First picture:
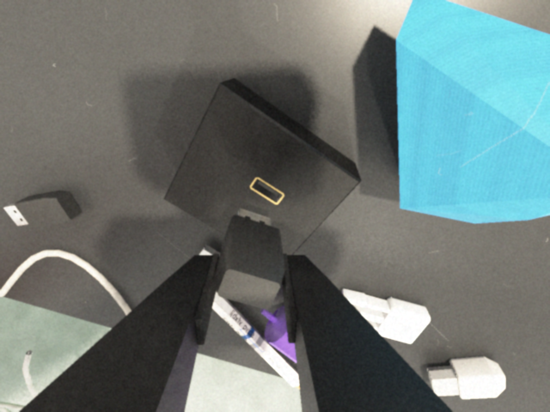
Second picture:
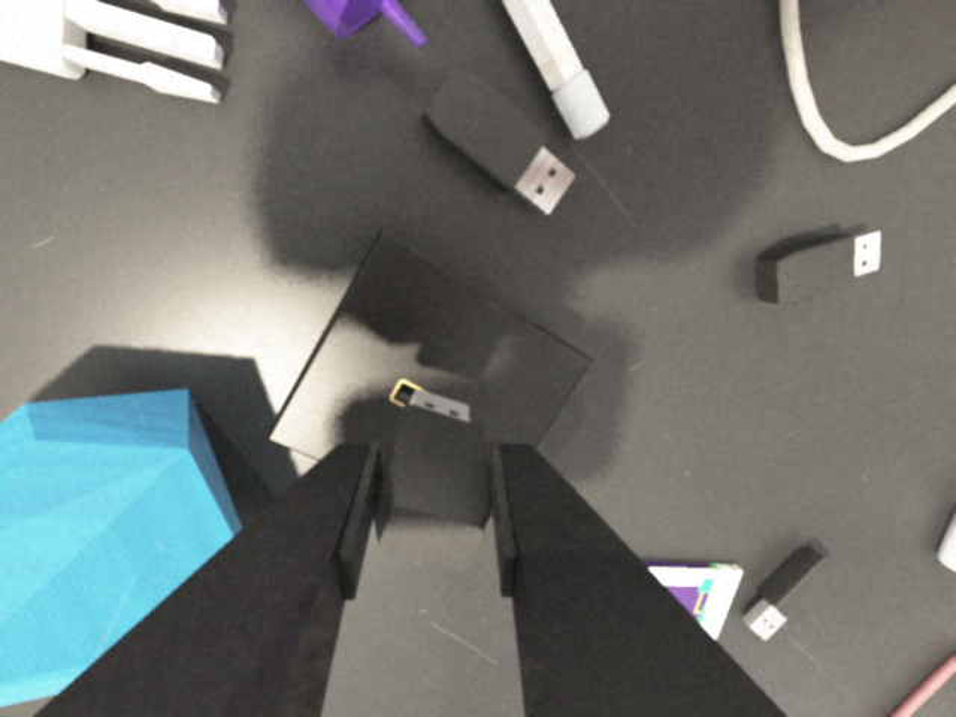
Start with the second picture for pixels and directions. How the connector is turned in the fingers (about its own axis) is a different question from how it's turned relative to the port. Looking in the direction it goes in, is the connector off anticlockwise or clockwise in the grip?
clockwise
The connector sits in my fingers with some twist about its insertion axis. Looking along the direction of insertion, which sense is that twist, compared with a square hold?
Clockwise
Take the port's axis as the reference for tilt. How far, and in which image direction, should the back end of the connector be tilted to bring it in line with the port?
11° to the right
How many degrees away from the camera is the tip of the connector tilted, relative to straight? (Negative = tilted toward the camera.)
-4°
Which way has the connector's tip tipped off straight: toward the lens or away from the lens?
Toward the lens, by 4°.
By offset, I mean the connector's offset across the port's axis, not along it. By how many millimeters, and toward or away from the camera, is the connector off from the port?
3.2 mm toward the camera.
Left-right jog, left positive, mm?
3.9 mm
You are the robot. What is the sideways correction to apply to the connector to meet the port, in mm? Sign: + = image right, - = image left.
-3.9 mm
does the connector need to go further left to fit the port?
yes
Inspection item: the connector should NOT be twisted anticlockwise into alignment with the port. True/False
True
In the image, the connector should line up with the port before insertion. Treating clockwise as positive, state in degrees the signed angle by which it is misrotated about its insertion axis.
-11°
